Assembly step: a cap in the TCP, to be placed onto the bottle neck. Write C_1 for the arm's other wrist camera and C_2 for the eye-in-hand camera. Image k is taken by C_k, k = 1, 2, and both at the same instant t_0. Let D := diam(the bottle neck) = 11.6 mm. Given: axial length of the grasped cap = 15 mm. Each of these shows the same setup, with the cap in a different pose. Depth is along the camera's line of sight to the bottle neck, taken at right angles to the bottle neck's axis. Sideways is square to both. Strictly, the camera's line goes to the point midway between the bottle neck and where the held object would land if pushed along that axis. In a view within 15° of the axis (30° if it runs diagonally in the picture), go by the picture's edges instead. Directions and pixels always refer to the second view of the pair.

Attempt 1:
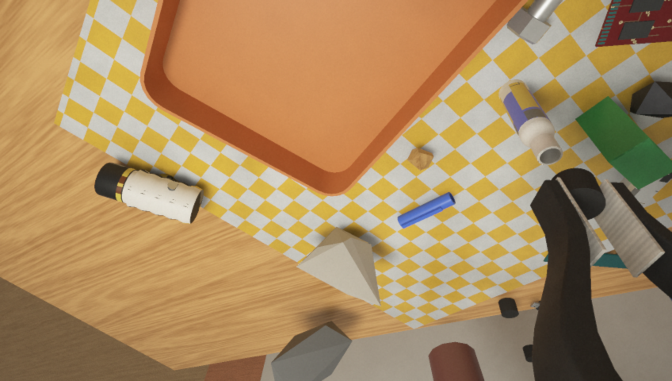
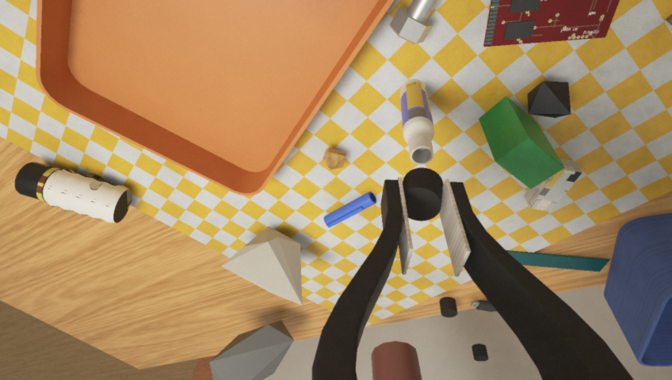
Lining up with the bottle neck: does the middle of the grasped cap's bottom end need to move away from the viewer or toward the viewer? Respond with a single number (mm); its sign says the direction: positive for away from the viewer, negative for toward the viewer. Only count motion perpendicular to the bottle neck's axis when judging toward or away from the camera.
6.4
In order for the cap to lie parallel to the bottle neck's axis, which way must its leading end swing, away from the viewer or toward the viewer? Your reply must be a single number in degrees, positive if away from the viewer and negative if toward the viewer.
-7
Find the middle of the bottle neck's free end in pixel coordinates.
(421,155)
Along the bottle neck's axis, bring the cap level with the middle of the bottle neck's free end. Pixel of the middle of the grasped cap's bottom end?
(417,145)
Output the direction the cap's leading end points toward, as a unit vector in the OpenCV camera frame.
[0.30, -0.59, 0.75]

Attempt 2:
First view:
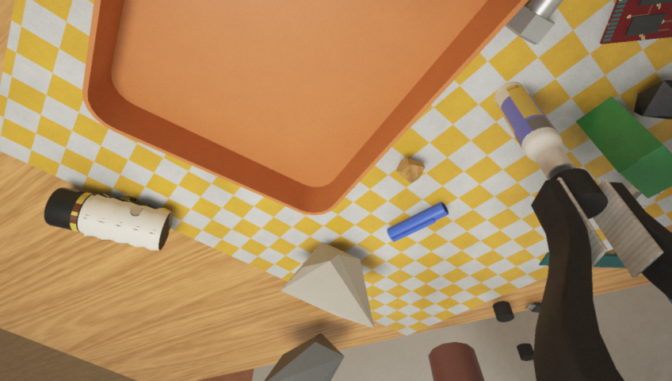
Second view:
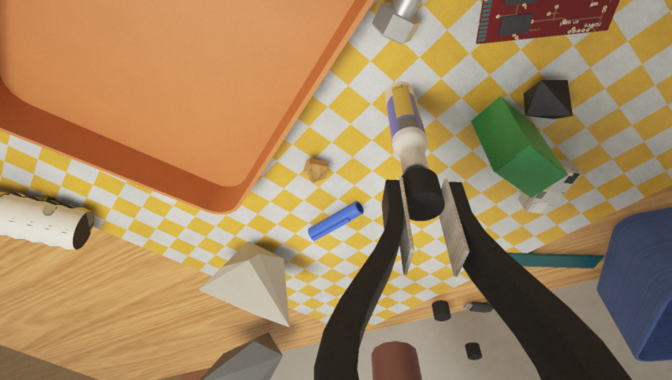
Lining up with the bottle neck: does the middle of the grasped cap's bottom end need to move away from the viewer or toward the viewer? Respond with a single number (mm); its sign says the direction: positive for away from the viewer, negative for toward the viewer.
0.0
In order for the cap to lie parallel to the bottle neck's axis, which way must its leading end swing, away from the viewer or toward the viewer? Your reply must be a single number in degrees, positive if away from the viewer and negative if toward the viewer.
0
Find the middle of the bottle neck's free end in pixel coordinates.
(415,173)
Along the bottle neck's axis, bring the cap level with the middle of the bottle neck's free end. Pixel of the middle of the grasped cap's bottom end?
(415,173)
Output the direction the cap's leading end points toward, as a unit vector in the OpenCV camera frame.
[0.04, -0.70, 0.71]

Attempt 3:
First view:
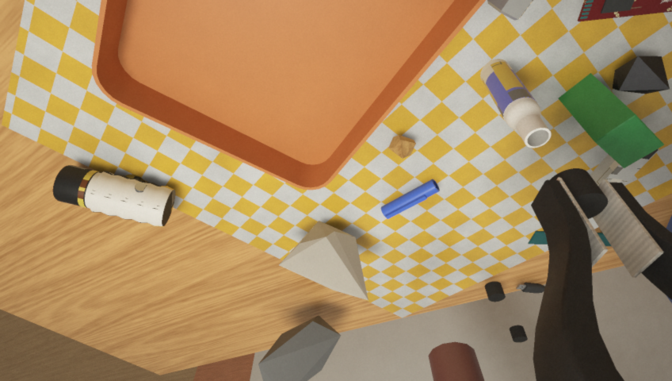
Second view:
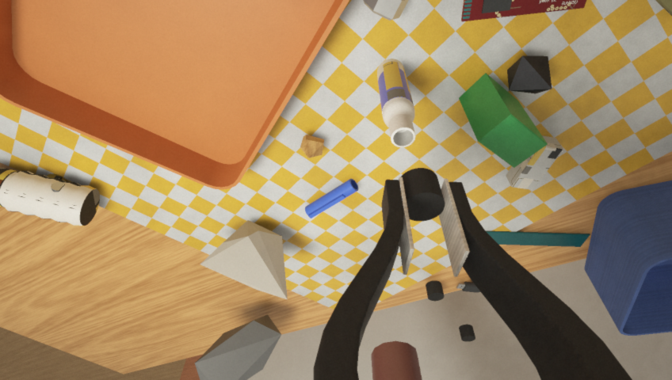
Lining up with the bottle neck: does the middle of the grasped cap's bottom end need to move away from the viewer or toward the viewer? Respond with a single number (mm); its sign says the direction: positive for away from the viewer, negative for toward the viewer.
-5.0
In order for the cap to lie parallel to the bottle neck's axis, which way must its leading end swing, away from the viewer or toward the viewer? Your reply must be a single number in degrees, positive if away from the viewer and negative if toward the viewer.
1
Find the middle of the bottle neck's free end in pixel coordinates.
(403,137)
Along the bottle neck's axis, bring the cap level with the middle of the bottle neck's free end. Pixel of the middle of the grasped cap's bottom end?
(409,145)
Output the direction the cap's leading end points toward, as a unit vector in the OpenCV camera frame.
[0.02, -0.71, 0.70]

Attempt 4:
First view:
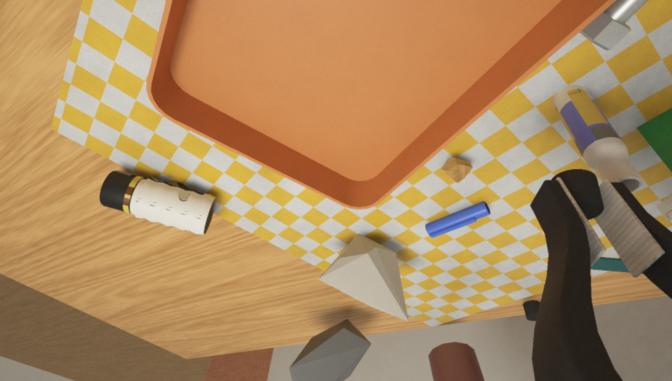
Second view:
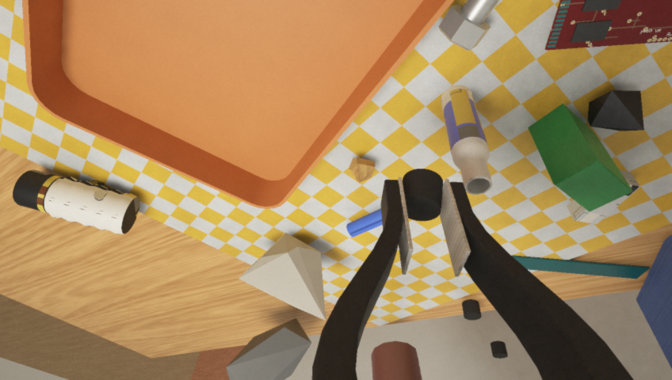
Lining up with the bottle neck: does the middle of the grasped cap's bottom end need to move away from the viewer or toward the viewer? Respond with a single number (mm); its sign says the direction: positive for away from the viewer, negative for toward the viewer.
11.5
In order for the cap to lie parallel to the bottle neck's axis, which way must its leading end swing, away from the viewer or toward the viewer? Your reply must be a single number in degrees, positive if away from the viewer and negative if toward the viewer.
3
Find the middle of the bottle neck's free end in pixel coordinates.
(478,186)
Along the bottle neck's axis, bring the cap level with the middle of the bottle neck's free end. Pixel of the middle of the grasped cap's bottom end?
(422,177)
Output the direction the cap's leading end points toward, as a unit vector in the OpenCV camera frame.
[0.25, -0.78, 0.57]
